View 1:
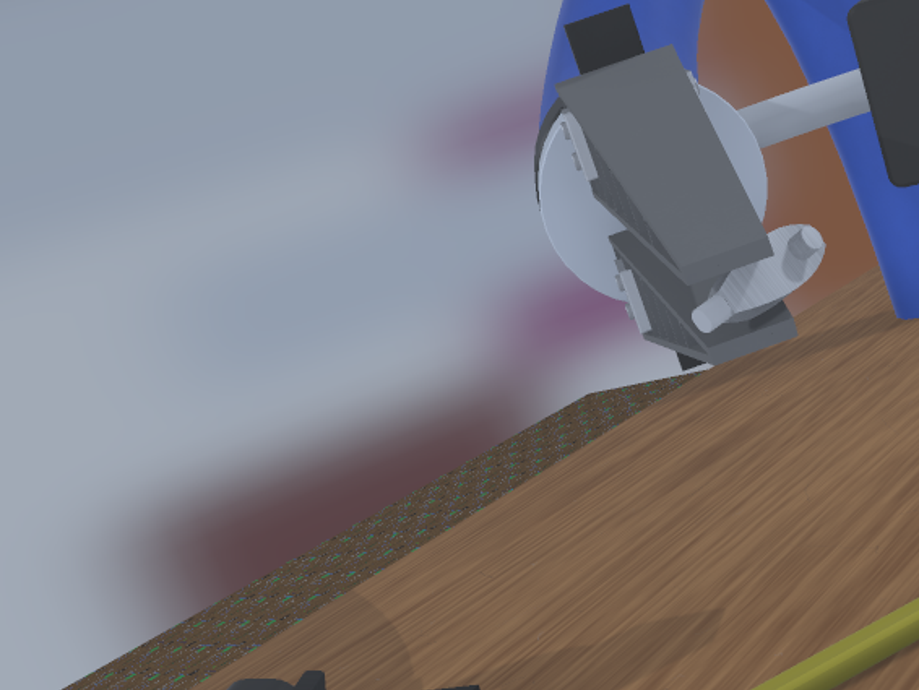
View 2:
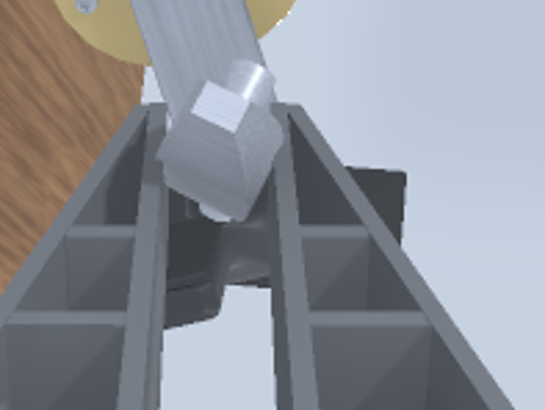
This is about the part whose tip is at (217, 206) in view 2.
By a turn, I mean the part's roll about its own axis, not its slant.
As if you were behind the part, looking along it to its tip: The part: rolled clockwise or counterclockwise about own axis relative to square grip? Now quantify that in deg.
clockwise, 27°
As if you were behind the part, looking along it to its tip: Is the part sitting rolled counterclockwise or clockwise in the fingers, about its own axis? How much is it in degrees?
clockwise, 27°
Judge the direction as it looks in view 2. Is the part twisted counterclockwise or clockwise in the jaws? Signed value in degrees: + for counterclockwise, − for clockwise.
-27
